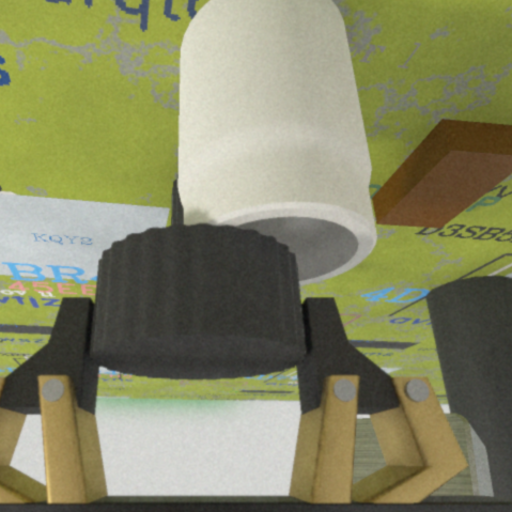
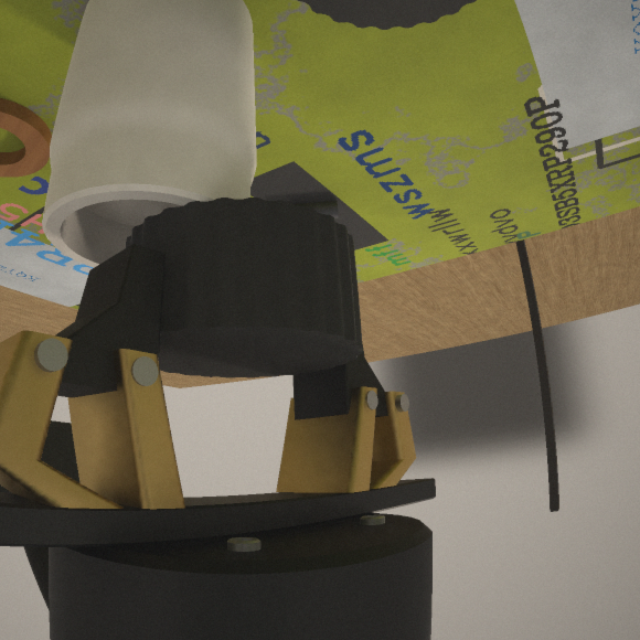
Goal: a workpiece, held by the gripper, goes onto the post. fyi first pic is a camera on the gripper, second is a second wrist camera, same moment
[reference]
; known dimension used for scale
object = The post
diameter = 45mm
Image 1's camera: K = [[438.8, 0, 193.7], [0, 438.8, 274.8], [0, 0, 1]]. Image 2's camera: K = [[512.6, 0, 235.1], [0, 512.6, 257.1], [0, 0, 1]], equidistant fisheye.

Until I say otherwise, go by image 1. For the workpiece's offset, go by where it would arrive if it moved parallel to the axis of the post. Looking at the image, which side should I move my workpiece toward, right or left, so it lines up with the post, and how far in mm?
Right, 19.8 mm

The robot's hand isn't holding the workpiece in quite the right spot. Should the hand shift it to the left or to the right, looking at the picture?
It should shift it to the right.

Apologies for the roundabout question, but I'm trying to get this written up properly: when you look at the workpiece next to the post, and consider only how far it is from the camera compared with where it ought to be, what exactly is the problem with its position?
It's too far from the camera
